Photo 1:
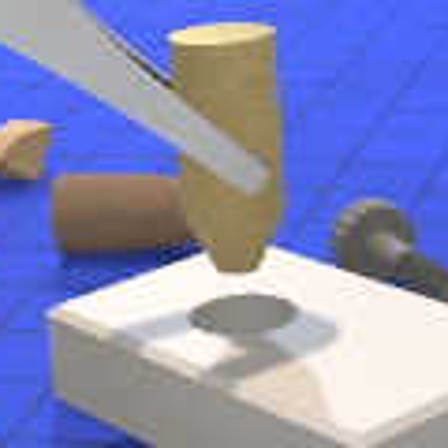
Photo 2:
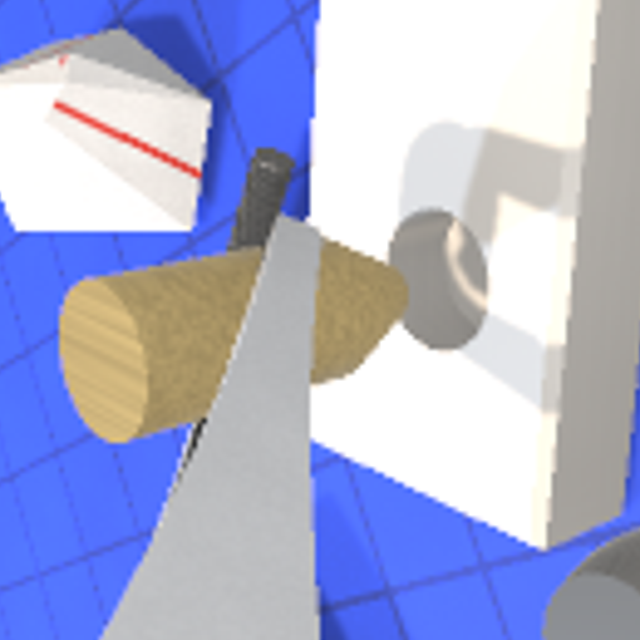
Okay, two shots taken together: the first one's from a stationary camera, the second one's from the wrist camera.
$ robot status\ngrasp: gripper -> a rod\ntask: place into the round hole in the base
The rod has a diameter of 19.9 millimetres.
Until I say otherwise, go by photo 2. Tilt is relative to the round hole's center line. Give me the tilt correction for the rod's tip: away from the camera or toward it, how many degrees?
Away from the camera, 2°
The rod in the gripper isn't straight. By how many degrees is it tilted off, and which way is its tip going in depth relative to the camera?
2°, tip toward the camera
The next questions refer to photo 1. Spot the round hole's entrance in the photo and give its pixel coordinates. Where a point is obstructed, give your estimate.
(243, 314)
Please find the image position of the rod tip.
(238, 268)
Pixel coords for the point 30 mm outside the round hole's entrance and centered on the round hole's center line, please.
(232, 168)
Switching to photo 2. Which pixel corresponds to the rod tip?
(389, 292)
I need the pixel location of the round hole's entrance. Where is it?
(435, 280)
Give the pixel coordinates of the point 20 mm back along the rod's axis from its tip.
(277, 319)
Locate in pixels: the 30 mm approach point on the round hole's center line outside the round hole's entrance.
(278, 313)
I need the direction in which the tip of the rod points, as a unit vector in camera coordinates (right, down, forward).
[0.70, -0.14, 0.70]
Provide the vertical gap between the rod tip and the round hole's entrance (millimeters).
9.7
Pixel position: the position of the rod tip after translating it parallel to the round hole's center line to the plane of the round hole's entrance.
(436, 282)
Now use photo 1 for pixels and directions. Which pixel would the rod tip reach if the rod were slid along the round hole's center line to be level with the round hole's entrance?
(241, 313)
